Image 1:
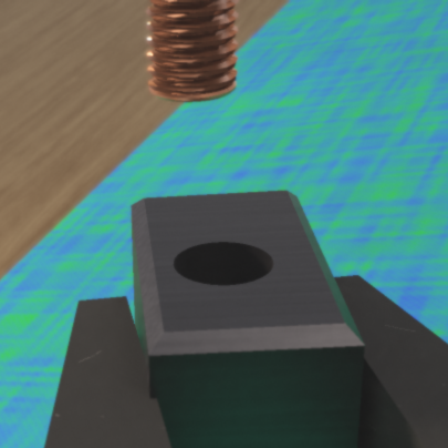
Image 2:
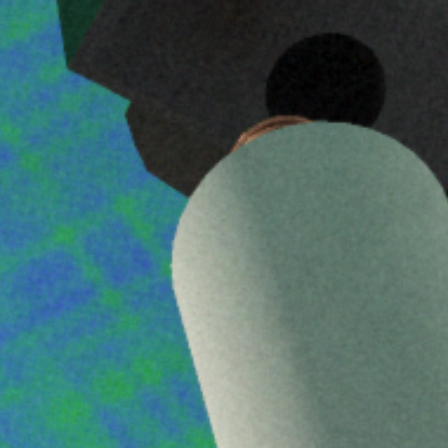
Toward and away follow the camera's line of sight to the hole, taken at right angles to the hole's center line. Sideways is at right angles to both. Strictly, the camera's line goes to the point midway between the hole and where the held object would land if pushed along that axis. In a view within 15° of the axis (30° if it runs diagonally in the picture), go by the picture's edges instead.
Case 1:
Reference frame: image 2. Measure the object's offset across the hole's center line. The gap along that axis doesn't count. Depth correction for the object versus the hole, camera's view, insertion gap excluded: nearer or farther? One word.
farther

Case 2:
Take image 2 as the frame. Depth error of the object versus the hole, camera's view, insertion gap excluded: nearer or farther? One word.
nearer

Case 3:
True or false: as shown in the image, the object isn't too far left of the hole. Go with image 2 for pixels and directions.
False
